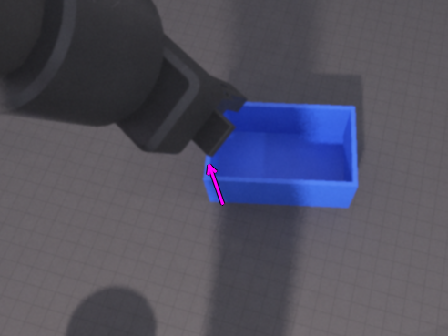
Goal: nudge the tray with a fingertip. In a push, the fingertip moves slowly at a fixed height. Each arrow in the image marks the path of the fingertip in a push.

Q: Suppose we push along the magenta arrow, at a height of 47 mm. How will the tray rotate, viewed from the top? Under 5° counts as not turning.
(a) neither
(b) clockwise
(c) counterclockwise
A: b
